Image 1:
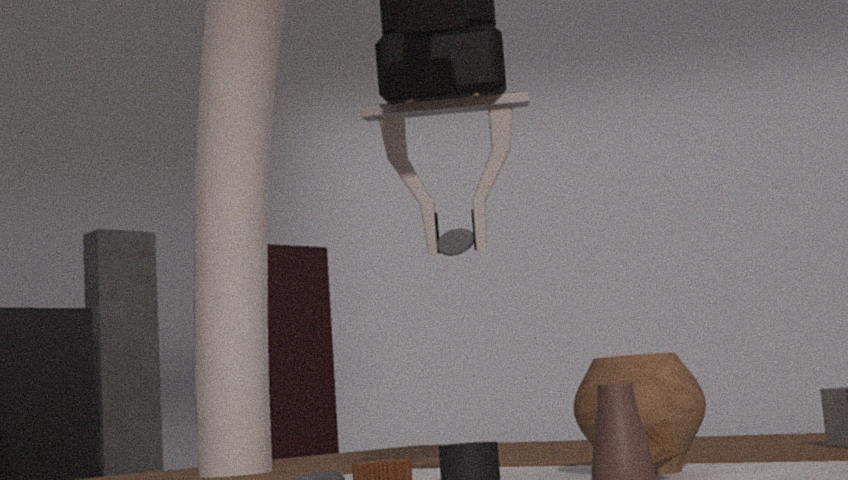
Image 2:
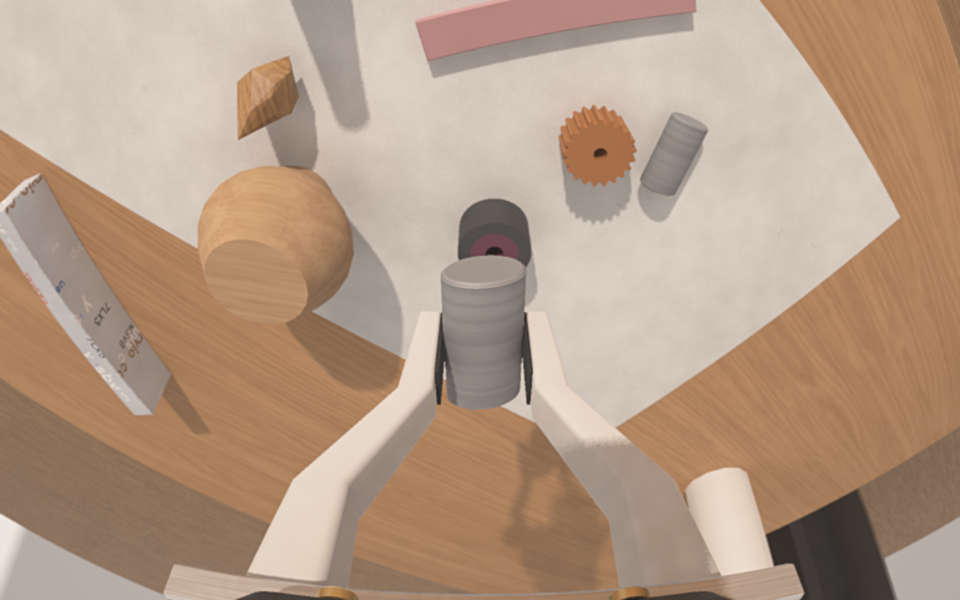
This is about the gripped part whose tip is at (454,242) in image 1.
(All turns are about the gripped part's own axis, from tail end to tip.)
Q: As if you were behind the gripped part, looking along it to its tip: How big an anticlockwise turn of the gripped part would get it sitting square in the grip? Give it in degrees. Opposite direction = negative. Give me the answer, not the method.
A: 14

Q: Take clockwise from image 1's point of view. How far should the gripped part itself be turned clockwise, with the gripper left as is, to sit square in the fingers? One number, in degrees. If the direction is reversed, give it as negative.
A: 14

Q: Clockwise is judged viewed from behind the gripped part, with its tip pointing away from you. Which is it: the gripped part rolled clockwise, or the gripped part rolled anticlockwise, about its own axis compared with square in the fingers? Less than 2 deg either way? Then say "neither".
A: clockwise

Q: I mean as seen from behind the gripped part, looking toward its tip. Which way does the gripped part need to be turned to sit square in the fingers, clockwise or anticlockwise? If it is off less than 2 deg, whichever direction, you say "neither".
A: anticlockwise

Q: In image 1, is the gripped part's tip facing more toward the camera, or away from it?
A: toward

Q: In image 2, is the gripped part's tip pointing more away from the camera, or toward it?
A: toward
